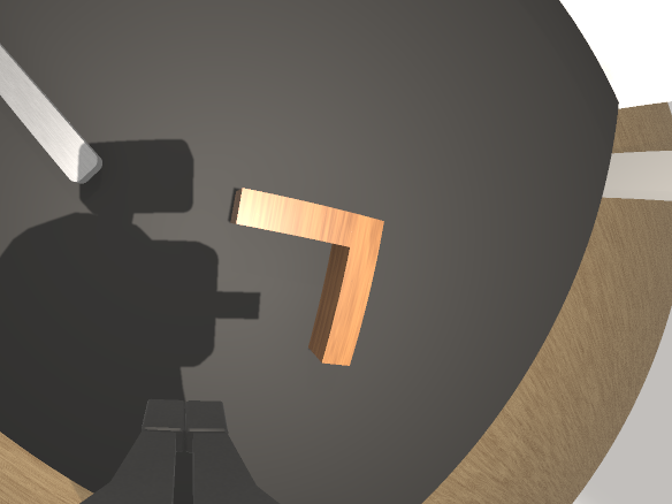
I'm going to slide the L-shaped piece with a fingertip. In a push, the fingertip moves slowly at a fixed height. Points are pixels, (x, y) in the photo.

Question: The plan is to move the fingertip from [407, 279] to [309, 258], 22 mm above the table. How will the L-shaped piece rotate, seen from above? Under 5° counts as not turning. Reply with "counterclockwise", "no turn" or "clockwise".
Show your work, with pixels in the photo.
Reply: In the photo, it goes mostly left.
The center of mass is at [324, 259]. Projected to the push's height, it's at [328, 260].
The push's line passes through the center of mass.
Pushing left, through the center of mass, slides it with almost no turn.
Answer: no turn
